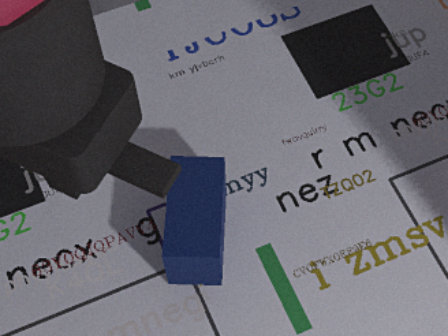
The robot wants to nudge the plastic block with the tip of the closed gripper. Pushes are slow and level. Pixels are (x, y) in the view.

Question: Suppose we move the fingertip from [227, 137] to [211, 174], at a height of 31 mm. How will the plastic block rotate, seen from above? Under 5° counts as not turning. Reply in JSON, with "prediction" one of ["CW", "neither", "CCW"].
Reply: {"prediction": "neither"}
